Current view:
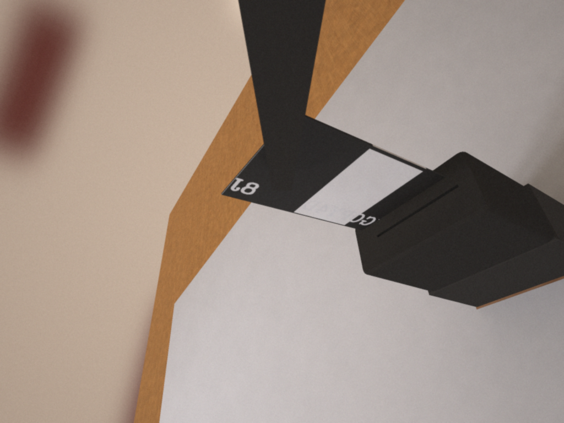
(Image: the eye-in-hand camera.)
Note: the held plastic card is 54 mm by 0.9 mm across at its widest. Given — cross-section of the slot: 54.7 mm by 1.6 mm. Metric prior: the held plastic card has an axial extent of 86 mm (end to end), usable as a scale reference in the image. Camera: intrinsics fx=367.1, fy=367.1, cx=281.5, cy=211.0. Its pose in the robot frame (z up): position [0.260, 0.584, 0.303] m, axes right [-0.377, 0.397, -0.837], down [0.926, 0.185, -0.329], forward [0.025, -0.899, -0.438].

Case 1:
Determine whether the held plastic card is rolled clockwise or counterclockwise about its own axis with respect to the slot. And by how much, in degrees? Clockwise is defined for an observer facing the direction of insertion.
1° clockwise

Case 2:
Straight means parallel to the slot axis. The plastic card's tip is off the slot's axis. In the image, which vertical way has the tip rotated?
Up

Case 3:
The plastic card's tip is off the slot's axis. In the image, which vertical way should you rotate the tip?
Down

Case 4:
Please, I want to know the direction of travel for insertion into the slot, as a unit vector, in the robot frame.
[-0.05, -0.05, -1.00]

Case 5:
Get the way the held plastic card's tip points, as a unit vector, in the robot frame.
[-0.11, -0.11, -0.99]

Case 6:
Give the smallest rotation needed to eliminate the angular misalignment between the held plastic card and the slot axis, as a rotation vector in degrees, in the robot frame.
[3, -3, 0]

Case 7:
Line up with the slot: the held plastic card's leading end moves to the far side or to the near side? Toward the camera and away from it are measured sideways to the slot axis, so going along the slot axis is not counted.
Far side

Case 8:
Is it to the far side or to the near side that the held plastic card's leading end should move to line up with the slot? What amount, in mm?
4.3 mm to the far side

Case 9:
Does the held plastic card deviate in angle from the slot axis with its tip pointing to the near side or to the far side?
Far side

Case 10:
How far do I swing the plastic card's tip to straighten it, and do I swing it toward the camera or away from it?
4°, toward the camera

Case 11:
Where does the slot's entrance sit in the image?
(413, 213)

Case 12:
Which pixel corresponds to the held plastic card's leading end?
(399, 205)

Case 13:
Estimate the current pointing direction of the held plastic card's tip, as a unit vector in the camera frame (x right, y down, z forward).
[0.82, 0.21, 0.53]

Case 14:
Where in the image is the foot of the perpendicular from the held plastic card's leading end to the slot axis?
(393, 204)

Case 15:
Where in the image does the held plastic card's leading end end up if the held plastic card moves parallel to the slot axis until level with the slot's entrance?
(420, 214)

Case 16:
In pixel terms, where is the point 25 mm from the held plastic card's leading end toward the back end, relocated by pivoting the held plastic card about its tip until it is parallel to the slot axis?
(363, 191)
